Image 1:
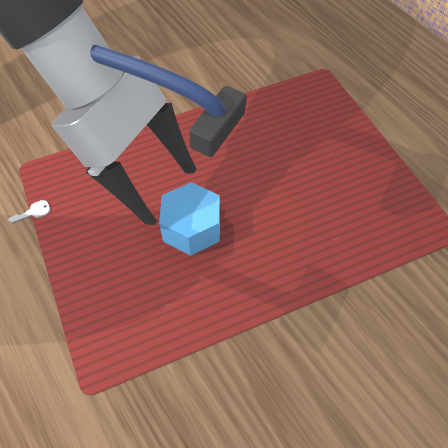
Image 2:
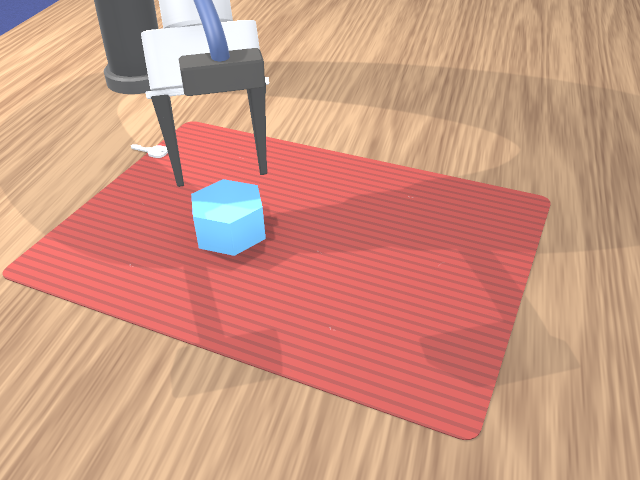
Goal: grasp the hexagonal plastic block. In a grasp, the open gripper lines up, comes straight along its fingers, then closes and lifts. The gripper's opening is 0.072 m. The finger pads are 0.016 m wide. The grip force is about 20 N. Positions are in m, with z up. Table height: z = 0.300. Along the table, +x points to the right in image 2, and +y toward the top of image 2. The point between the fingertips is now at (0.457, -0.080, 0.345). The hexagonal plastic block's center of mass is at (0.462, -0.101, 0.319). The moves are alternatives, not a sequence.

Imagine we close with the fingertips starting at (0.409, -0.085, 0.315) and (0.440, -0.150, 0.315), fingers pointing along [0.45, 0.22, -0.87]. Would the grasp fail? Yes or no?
Yes

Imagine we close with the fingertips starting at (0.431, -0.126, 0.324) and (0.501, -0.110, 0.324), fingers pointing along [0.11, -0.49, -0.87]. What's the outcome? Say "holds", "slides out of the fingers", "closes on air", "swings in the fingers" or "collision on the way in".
holds

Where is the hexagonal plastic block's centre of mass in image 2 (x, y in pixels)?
(228, 216)

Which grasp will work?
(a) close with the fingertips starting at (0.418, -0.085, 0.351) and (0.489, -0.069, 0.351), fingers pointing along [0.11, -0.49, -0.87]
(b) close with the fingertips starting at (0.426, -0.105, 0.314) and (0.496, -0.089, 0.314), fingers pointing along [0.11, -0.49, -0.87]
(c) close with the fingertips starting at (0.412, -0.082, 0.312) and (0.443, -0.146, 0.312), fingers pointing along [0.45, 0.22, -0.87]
(b)

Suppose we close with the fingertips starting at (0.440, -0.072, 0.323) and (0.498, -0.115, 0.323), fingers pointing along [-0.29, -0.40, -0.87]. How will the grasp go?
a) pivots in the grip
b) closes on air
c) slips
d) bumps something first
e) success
e

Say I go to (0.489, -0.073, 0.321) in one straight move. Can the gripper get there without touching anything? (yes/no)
no

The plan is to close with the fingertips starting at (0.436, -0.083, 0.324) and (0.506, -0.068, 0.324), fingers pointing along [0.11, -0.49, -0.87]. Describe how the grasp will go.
A finger hits the hexagonal plastic block on the way in.

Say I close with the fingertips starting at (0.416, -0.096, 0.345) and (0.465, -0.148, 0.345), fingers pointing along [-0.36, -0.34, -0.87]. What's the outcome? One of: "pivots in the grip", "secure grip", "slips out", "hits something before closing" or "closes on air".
closes on air

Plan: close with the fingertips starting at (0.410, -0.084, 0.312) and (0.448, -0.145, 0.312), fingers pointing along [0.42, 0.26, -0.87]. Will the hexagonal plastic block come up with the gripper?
No.

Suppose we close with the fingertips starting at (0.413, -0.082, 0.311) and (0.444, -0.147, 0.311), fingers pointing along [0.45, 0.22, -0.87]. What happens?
A finger catches its edge, and pushes it aside.

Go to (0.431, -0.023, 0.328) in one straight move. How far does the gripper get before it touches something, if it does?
All the way

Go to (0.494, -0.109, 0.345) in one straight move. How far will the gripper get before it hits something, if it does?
All the way

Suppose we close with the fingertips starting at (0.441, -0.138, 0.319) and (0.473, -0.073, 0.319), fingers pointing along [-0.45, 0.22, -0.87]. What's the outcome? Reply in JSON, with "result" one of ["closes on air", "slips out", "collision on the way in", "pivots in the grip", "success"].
{"result": "collision on the way in"}
